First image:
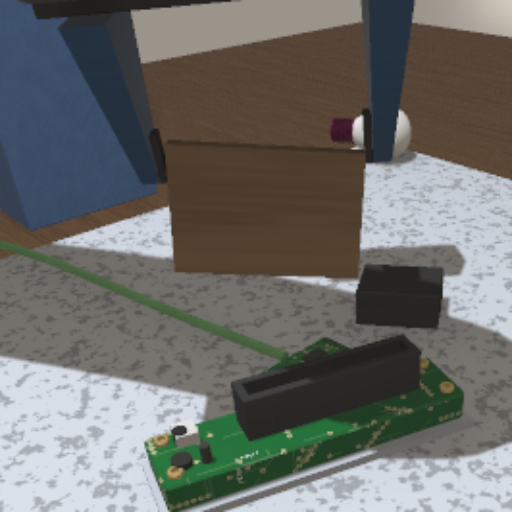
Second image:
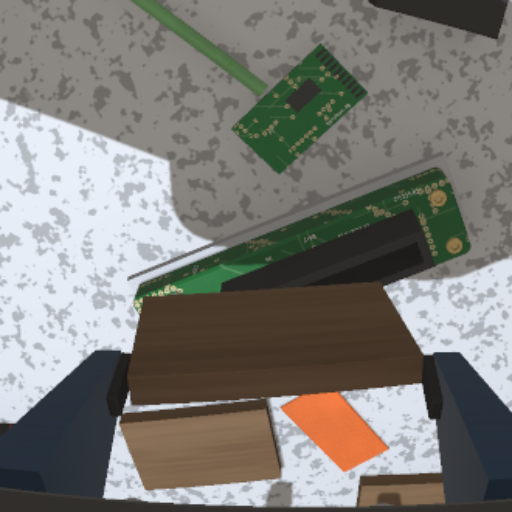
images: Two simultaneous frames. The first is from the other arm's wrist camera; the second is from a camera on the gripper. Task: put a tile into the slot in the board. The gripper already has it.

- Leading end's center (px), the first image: (267, 272)
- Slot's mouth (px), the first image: (328, 365)
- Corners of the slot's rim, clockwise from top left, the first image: (241, 383), (399, 338), (409, 348), (248, 394)
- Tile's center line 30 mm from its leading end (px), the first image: (267, 179)
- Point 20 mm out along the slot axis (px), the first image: (325, 314)
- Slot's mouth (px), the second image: (326, 289)
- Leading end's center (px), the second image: (263, 301)
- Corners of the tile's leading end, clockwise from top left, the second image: (143, 296), (379, 281), (378, 305), (146, 320)
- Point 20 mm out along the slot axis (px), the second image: (331, 324)
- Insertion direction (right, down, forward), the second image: [-0.05, -0.42, 0.91]
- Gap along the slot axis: 29.4 mm
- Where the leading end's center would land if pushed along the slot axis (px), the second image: (264, 249)
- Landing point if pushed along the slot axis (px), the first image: (276, 347)
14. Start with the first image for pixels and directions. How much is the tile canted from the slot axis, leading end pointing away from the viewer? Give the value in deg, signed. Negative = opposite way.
-6
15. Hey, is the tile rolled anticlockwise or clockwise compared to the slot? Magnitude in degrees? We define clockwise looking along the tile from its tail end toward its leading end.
Clockwise, 22°
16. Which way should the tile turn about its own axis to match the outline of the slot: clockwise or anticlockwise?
Anticlockwise
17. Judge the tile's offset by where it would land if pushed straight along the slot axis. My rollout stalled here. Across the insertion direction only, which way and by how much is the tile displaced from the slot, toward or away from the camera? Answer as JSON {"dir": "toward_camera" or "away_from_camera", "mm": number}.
{"dir": "away_from_camera", "mm": 14.5}
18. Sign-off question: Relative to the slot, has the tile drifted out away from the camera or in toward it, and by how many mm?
Out away from the camera, 14.5 mm
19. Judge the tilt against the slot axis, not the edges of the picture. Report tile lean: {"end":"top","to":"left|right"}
{"end":"top","to":"right"}
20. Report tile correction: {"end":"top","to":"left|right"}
{"end":"top","to":"left"}
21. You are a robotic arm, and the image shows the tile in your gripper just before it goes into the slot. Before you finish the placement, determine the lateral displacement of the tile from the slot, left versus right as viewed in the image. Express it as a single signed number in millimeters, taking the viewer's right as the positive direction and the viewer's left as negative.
-17.7 mm
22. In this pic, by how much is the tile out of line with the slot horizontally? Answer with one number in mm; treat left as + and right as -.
+17.7 mm
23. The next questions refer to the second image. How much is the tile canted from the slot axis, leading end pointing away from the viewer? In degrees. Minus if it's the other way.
6
